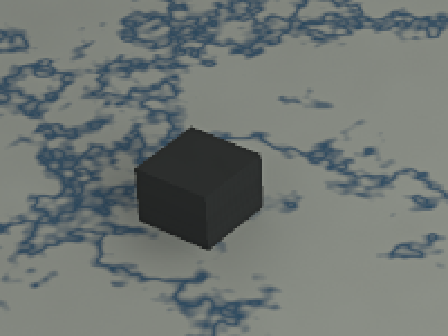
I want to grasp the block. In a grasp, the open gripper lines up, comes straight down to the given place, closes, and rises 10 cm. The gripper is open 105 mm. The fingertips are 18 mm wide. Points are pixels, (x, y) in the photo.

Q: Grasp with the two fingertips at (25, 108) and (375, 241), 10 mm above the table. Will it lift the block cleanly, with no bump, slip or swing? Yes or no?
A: Yes
